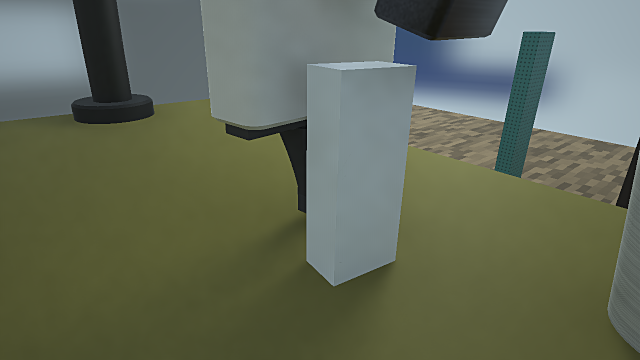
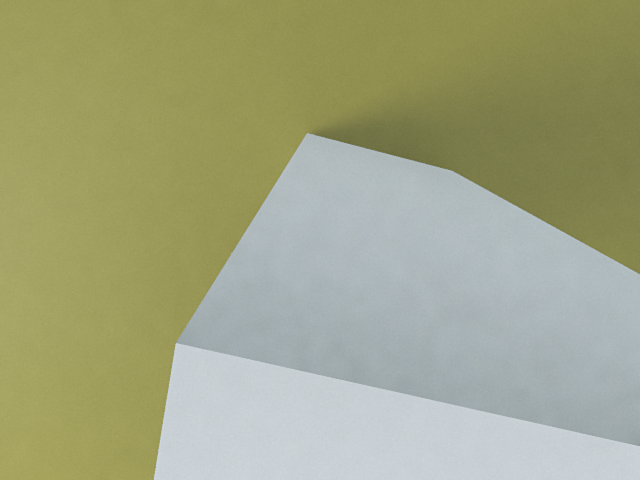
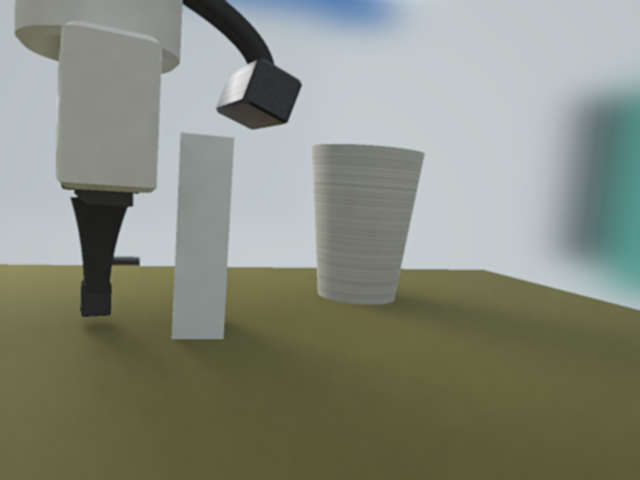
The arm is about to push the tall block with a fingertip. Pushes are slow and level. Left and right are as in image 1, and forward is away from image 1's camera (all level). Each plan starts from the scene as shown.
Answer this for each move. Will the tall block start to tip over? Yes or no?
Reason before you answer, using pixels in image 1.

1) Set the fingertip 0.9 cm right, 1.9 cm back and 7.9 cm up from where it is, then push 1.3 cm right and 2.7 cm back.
Center of mass: (355, 173)
Path: (330, 80) to (363, 89)
The push is 8.4 cm up, and the edge of the base is 1.2 cm past the center of mass.
Tipping takes table friction over about 0.1, and most tables have more.
Answer: Yes

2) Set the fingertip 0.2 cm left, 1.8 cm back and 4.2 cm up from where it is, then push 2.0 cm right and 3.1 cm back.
Center of mass: (355, 173)
Path: (308, 152) to (351, 174)
The push is 4.7 cm up, and the edge of the base is 1.2 cm past the center of mass.
Tipping takes table friction over about 0.3, and most tables have more.
Answer: Yes
